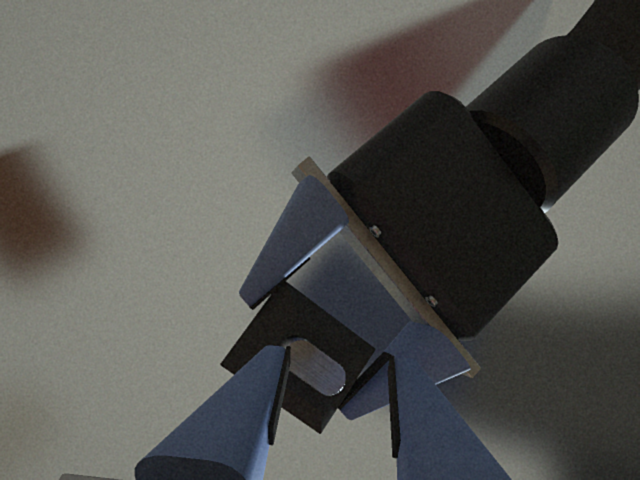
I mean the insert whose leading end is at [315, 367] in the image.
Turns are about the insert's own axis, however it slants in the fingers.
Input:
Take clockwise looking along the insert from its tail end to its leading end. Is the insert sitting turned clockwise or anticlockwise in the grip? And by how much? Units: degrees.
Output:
12 degrees clockwise
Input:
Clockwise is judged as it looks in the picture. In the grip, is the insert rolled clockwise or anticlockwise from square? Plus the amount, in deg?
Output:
12 degrees anticlockwise
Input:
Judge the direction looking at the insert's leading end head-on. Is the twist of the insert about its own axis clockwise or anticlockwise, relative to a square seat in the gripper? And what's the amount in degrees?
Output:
12 degrees anticlockwise
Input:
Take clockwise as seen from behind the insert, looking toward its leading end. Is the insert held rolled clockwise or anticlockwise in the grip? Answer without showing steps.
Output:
Clockwise
